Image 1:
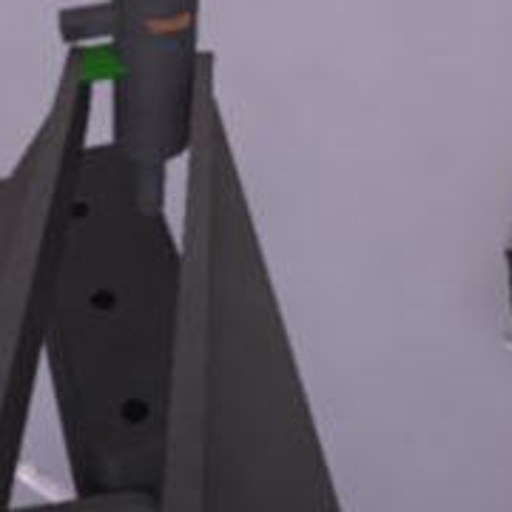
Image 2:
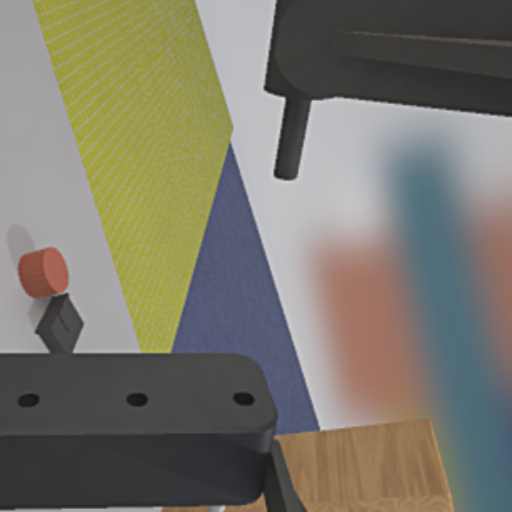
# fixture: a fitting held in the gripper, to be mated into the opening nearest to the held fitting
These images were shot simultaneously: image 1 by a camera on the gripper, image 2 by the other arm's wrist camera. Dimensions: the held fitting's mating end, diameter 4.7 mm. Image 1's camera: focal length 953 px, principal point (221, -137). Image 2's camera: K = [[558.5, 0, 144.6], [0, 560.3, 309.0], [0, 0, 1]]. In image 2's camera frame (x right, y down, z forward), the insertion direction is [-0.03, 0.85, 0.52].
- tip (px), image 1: (151, 204)
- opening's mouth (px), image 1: (134, 409)
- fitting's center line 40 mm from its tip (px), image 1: (155, 10)
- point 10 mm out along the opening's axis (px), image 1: (137, 376)
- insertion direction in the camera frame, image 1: [-0.09, 0.89, 0.44]
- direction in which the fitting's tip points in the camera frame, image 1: [-0.05, 0.89, 0.45]
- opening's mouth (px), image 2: (243, 398)
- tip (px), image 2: (285, 176)
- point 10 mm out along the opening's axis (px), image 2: (248, 366)
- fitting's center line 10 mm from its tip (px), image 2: (294, 124)
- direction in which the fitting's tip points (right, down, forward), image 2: [-0.03, 0.83, 0.55]
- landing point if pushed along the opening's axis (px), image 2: (247, 398)
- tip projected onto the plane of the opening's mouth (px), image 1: (136, 414)
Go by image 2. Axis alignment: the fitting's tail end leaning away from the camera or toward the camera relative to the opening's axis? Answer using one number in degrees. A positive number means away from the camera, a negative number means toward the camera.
-2.2
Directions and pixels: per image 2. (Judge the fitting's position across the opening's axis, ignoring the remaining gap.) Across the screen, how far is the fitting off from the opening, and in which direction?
1.0 mm to the right
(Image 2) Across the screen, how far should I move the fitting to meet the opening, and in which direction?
1.0 mm to the left
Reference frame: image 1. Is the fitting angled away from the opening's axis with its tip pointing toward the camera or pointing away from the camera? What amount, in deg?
away, 0.5°
